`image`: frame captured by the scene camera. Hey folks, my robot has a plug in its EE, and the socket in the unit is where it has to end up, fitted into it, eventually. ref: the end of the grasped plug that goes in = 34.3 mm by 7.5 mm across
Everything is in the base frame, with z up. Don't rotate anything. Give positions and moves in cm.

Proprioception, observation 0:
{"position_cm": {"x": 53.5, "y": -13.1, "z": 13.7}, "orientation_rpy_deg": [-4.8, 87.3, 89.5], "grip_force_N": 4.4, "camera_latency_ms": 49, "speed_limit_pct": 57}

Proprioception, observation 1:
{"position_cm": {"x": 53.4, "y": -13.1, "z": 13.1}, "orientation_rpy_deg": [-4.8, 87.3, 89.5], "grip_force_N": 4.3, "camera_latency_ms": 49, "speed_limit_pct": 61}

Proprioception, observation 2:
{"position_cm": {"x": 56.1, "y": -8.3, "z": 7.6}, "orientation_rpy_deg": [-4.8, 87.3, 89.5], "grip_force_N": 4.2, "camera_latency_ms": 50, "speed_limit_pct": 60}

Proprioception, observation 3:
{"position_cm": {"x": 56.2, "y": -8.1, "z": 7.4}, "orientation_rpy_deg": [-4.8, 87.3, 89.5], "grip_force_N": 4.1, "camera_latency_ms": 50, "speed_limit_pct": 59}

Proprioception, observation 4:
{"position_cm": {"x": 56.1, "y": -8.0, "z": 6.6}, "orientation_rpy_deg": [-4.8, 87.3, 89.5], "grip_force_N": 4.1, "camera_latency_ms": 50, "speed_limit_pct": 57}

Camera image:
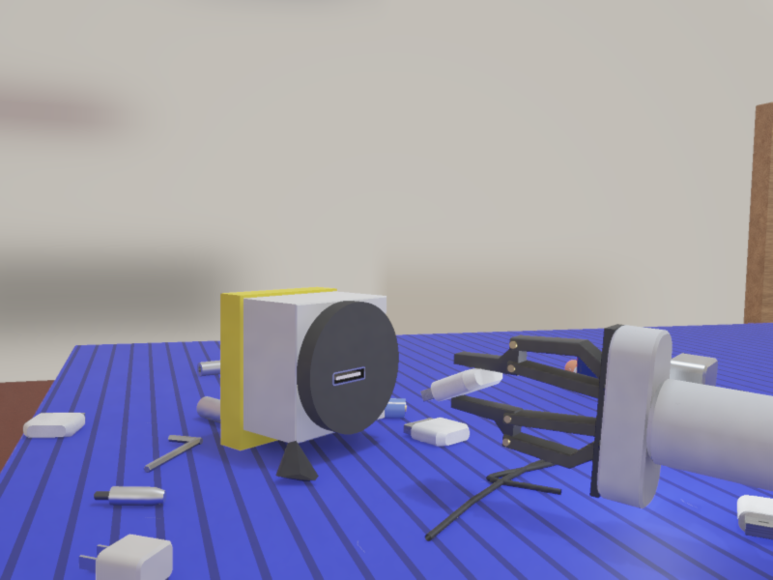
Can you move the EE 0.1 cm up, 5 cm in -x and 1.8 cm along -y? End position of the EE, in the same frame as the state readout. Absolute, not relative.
{"x": 51.1, "y": -9.8, "z": 6.7}

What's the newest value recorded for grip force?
4.1 N

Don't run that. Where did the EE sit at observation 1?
{"x": 53.4, "y": -13.1, "z": 13.1}
